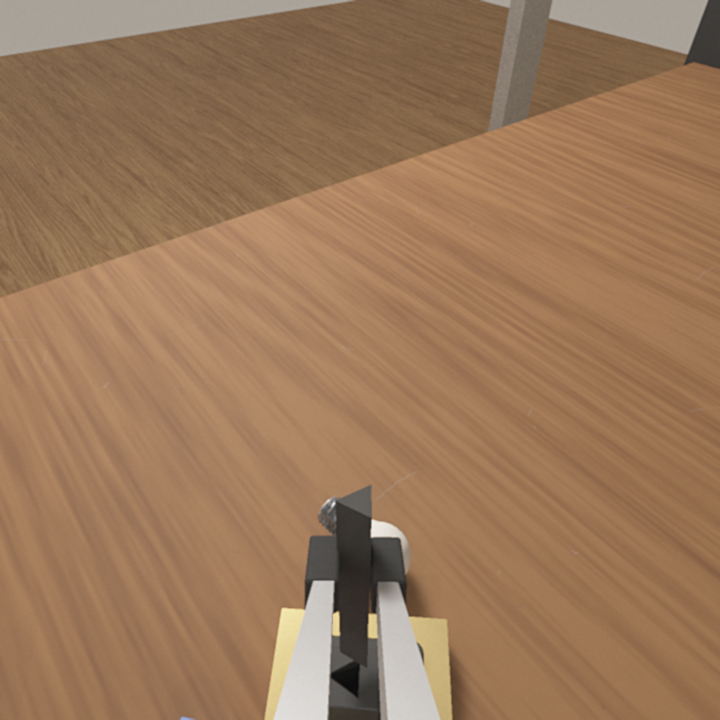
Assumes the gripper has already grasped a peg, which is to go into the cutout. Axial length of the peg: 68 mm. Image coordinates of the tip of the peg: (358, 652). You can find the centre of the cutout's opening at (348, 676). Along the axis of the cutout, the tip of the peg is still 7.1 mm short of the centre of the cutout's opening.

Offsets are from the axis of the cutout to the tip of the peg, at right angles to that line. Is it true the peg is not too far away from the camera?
No
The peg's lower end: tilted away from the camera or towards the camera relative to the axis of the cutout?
towards
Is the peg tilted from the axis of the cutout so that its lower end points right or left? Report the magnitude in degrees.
right, 1°
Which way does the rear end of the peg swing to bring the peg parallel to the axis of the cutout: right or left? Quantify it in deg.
right, 1°
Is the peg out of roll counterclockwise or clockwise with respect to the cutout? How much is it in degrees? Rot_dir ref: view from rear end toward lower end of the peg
counterclockwise, 3°
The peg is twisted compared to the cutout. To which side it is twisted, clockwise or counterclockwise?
Counterclockwise
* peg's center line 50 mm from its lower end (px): (359, 549)
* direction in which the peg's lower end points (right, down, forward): [-0.01, 0.79, 0.61]
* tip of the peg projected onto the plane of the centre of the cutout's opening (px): (357, 661)
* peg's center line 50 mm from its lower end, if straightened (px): (362, 568)
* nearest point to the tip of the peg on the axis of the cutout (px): (348, 667)
